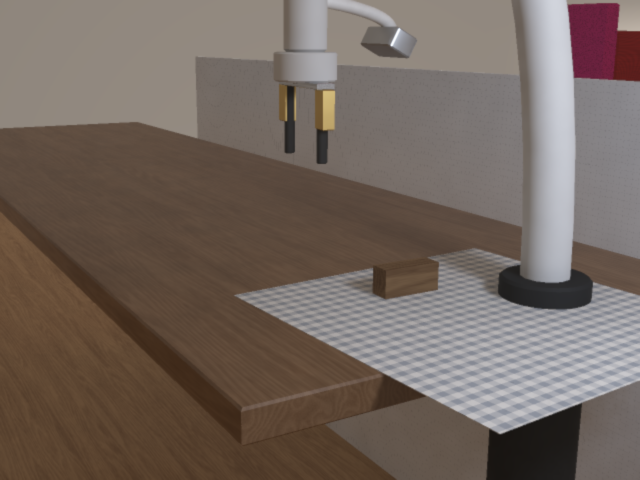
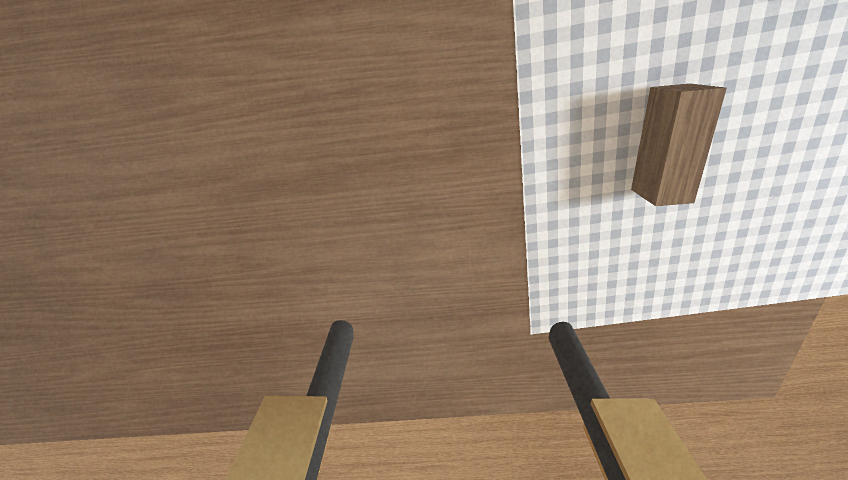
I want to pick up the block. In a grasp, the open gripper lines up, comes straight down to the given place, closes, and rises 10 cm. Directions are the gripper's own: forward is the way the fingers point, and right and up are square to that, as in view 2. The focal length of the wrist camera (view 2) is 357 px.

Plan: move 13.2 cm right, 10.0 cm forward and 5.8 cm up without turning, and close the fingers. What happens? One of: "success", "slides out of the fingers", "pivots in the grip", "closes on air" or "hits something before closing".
success

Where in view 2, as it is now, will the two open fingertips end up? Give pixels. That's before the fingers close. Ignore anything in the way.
[606, 133] and [743, 134]
